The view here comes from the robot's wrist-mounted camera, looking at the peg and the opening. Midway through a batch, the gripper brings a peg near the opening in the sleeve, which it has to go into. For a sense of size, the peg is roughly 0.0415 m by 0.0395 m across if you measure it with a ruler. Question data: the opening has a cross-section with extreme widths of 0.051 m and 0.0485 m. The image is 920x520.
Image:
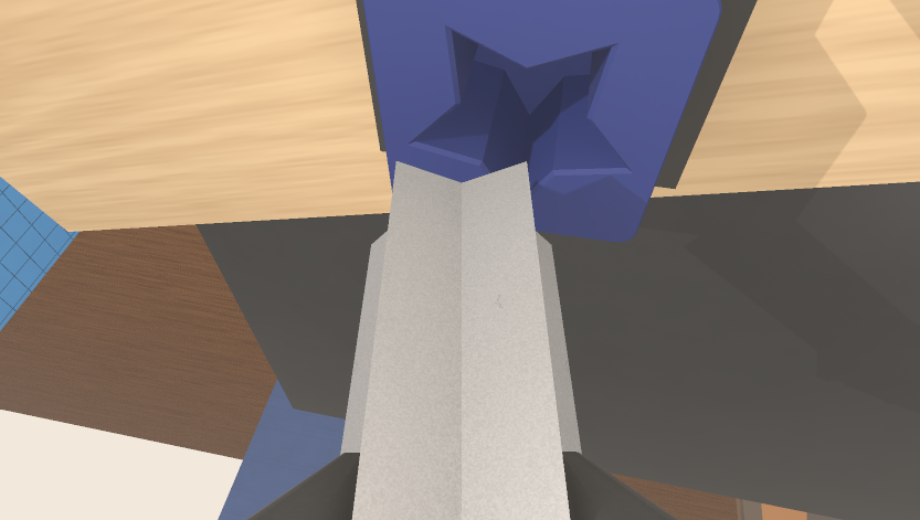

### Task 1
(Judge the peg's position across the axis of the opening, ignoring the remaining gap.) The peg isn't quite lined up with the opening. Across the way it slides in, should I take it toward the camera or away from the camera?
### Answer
toward
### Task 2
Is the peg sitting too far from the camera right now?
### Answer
Yes
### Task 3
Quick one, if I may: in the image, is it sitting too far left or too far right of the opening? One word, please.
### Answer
left
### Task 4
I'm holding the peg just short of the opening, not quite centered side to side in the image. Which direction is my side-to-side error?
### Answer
Leftward.
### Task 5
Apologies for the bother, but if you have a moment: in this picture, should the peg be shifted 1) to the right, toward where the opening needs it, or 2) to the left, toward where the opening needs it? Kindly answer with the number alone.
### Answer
1
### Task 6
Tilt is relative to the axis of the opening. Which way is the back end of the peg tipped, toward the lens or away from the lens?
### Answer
Toward the lens
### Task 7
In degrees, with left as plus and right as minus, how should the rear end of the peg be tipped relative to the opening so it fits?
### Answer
+10°
